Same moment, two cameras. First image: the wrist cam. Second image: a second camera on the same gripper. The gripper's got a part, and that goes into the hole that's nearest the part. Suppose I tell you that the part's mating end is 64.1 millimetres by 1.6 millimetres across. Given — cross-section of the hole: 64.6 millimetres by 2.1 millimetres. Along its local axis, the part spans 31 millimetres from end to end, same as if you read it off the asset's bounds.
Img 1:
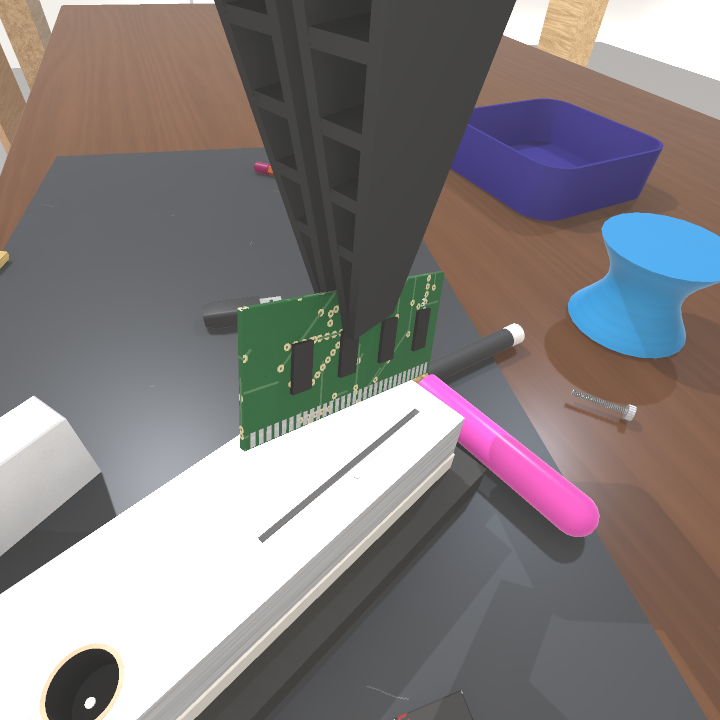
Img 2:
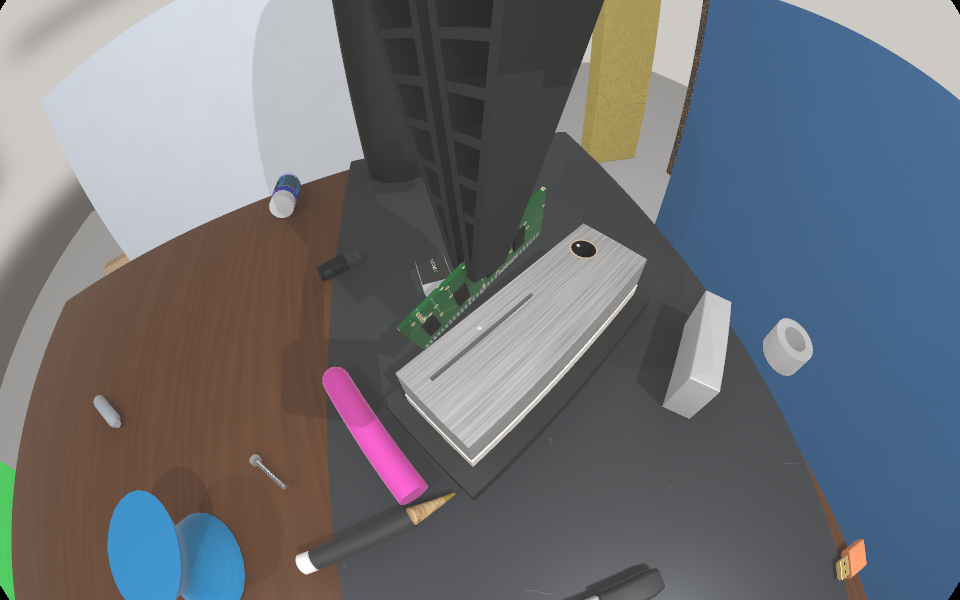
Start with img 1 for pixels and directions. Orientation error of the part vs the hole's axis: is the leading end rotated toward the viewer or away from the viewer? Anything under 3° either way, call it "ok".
Toward
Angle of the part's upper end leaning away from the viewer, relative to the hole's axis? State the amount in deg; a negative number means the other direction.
21
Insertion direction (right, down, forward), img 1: [-0.04, 0.70, 0.71]
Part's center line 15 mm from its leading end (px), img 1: (356, 349)
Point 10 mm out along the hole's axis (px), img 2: (485, 320)
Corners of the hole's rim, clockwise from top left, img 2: (430, 377), (529, 293), (533, 295), (433, 380)
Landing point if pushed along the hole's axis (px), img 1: (348, 467)
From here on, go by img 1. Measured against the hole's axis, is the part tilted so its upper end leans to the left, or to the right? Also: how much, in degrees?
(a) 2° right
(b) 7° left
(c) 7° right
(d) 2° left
a
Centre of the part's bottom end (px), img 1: (351, 404)
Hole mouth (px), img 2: (485, 333)
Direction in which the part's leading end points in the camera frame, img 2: [0.09, 0.32, 0.94]
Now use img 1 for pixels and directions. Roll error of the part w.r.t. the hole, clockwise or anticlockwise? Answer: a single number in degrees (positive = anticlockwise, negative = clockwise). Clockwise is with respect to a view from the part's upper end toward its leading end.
0
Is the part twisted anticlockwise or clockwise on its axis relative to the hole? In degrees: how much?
0°
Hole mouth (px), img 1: (348, 467)
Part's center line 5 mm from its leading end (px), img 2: (482, 283)
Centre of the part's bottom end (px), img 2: (483, 288)
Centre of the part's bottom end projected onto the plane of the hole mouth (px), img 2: (485, 333)
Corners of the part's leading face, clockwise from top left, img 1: (244, 447), (421, 372), (425, 374), (249, 450)
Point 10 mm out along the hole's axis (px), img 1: (348, 448)
